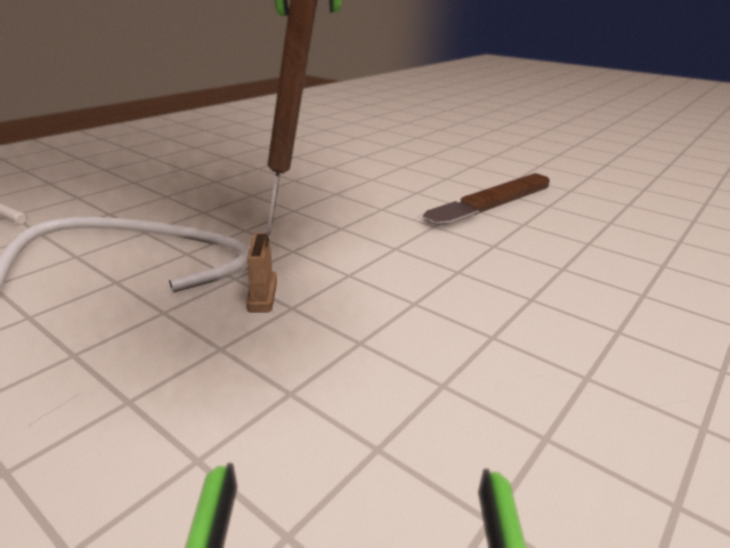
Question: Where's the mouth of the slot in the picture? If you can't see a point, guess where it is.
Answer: (258, 244)
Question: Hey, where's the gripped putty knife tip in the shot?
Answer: (267, 241)
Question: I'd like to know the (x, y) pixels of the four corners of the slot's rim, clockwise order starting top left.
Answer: (257, 233), (265, 233), (260, 256), (250, 256)
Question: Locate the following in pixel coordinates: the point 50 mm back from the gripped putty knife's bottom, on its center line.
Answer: (284, 129)
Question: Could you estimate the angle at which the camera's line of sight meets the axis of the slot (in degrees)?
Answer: 64°
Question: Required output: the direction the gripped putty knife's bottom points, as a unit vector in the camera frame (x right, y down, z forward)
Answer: [-0.22, 0.85, 0.48]
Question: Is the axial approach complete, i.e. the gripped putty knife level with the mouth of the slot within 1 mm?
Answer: Yes
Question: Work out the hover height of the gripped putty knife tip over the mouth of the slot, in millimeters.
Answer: 0.3 mm
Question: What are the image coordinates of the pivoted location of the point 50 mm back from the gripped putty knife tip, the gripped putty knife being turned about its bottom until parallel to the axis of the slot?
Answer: (259, 126)
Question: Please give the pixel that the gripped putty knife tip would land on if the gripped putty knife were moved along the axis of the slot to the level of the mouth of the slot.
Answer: (267, 242)
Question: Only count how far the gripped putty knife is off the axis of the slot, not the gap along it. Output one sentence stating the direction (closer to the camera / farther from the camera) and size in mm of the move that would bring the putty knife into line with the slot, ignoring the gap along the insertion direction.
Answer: Move it 2.0 mm closer to the camera.
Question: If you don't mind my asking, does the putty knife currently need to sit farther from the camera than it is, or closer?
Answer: closer
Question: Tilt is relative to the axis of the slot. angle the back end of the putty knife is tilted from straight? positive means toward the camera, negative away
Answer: +2°
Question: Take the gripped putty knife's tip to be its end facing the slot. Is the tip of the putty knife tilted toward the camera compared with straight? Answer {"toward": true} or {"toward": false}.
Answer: {"toward": false}
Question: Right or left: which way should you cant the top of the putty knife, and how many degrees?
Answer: Left, 11 degrees
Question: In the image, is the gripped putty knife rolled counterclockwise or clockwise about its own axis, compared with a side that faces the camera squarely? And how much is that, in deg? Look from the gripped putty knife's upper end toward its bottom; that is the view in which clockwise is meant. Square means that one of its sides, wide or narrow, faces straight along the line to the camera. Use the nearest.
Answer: Clockwise, 2°
